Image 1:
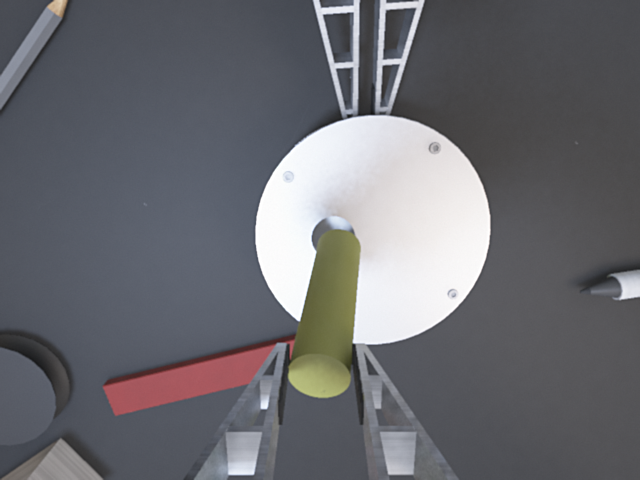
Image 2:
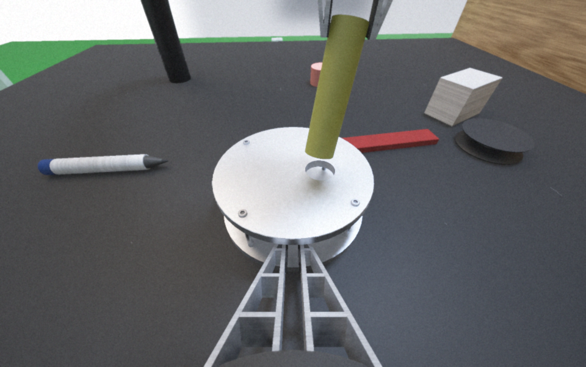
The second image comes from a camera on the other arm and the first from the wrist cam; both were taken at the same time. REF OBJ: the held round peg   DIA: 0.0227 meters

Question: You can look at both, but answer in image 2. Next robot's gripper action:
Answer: Tilt the held round peg's rear end 7° left and 19° to the near side, pivoting on its tip. Move the held round peg 2 mm right and 1 mm to the near side. Then push it straight in.
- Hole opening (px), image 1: (333, 238)
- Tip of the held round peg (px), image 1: (339, 247)
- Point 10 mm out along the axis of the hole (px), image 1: (334, 242)
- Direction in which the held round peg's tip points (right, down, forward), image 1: [0.12, -0.53, 0.84]
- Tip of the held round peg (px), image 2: (319, 153)
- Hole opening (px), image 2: (320, 169)
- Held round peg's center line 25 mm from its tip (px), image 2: (326, 121)
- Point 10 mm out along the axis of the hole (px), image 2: (321, 160)
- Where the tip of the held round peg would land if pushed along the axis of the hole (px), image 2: (317, 168)
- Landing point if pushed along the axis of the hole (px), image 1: (337, 240)
